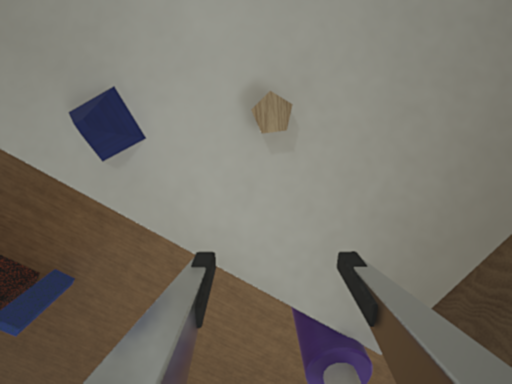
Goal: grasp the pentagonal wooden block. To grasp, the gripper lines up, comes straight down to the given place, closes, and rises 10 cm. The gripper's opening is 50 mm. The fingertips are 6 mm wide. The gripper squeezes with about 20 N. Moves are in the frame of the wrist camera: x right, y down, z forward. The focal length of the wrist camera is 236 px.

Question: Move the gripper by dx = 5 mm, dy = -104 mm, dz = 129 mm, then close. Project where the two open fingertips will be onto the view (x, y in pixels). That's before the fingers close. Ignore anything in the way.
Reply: [244, 112] and [296, 113]

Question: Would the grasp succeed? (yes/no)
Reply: yes
